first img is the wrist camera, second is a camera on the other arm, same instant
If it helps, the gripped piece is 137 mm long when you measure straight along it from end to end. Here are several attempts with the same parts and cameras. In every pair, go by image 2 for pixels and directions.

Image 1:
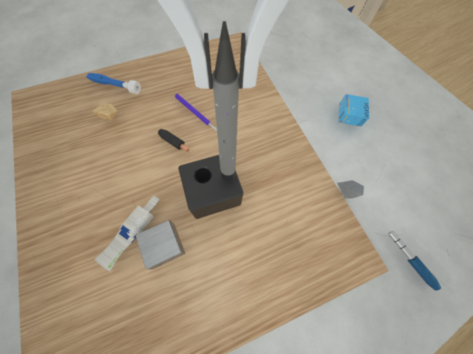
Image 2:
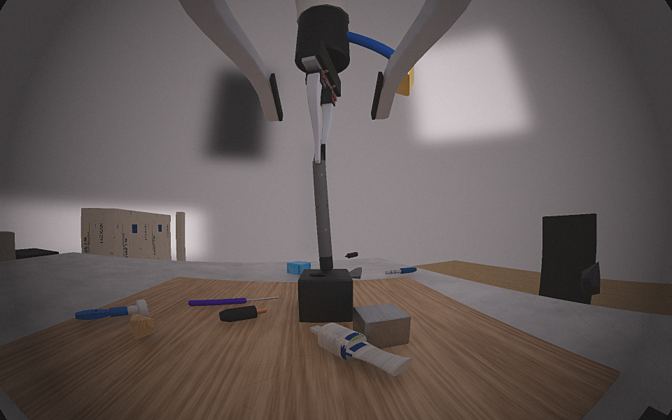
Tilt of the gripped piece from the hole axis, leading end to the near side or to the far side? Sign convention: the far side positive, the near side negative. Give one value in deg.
-1.0
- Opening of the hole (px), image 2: (318, 274)
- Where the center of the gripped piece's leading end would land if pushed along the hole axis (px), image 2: (326, 270)
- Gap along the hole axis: 0.9 mm

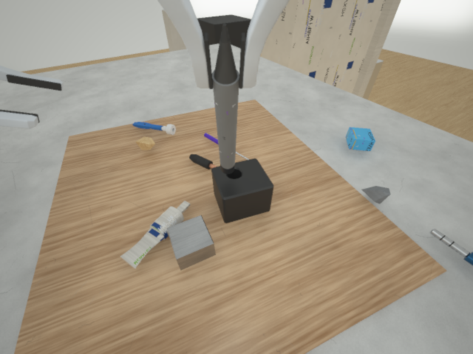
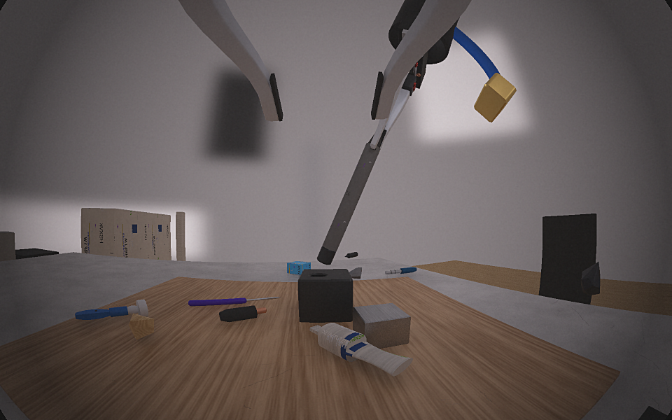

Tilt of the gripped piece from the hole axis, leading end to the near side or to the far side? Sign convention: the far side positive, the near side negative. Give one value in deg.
6.7
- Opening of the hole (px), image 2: (318, 274)
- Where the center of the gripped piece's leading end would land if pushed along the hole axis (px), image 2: (323, 276)
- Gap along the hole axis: 13.4 mm
